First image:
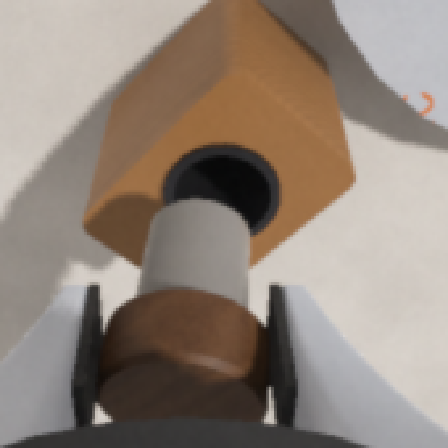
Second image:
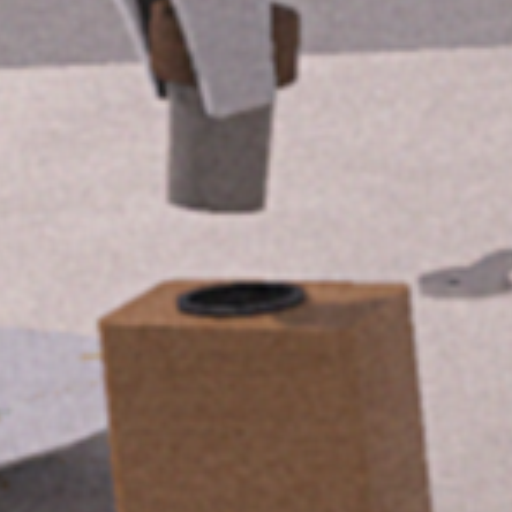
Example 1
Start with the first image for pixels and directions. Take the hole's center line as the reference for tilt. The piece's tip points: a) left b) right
b
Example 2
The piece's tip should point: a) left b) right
a
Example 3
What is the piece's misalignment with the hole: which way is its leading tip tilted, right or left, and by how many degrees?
Right, 3 degrees
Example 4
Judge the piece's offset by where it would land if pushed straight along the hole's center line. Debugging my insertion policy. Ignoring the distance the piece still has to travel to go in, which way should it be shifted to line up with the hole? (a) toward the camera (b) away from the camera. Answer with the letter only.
b
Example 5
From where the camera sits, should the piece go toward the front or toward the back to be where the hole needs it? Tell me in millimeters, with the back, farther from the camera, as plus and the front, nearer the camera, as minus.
+3.9 mm
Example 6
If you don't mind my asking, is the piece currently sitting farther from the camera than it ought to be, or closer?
closer
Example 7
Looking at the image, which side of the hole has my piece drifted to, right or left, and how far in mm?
Left, 4.0 mm
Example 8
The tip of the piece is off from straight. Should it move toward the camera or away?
away
